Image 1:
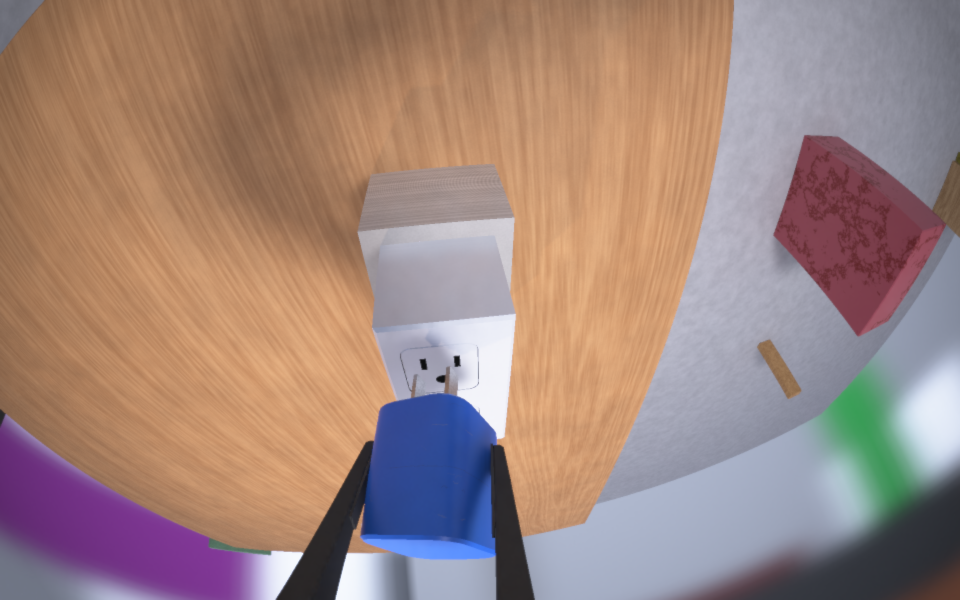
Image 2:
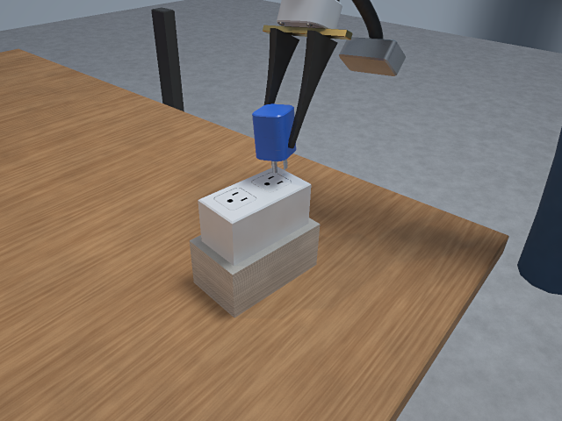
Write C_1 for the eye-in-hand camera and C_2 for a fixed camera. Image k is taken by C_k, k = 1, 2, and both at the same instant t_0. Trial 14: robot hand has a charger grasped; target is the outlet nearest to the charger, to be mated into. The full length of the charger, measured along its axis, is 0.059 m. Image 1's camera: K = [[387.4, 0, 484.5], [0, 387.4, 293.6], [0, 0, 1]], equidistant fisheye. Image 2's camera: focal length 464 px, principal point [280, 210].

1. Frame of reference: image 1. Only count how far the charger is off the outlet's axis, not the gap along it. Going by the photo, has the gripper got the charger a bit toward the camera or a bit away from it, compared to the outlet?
A bit toward the camera, 7.4 mm.
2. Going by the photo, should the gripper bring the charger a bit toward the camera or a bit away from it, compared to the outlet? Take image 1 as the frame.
A bit away from the camera, 7.4 mm.
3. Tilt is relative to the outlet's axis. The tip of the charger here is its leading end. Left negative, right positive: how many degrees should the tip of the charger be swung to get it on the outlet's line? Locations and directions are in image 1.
-8°
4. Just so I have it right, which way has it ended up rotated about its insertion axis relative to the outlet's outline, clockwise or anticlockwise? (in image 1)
Anticlockwise
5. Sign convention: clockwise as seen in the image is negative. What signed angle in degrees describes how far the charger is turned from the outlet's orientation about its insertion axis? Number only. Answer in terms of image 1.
23
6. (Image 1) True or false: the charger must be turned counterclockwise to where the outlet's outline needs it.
False
